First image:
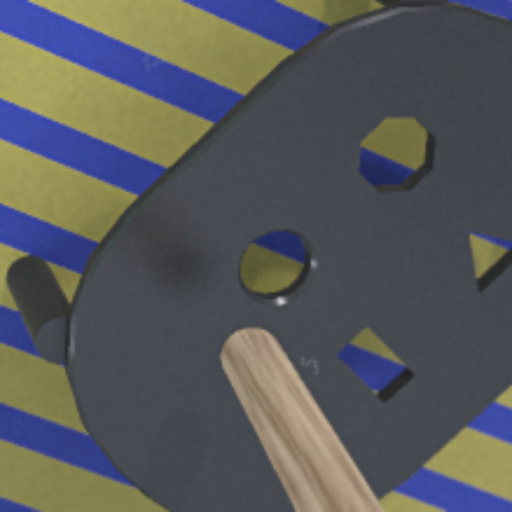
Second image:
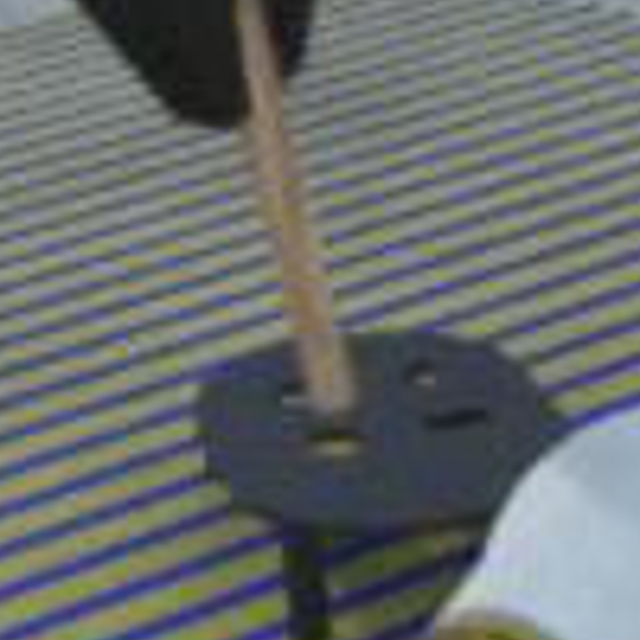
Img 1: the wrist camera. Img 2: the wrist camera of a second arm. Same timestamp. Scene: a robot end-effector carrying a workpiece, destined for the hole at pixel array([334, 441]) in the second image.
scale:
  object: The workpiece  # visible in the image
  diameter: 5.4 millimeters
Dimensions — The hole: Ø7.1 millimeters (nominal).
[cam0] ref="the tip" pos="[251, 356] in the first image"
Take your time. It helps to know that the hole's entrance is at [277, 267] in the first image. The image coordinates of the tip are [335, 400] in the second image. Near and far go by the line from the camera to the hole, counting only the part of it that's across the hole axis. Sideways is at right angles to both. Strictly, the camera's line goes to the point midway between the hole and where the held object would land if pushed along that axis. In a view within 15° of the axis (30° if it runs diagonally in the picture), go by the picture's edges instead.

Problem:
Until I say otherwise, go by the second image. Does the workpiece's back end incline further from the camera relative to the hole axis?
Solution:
No
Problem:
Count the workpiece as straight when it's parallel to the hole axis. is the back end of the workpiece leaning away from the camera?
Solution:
no
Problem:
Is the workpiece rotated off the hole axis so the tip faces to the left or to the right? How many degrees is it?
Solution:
Right, 9 degrees
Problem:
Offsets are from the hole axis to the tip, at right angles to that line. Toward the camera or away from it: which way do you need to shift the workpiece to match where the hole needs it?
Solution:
Away
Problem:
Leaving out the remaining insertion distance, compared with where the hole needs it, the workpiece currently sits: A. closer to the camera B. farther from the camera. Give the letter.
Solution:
A
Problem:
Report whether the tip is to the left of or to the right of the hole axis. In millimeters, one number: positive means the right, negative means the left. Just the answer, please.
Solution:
0.4
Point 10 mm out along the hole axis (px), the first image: [323, 317]
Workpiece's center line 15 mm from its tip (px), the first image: [297, 438]
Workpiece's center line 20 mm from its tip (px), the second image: [295, 249]
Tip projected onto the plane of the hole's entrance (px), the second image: [340, 466]
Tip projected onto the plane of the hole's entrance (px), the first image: [216, 310]
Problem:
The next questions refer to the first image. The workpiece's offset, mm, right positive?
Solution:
-7.2 mm
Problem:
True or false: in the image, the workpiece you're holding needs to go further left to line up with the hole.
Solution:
False
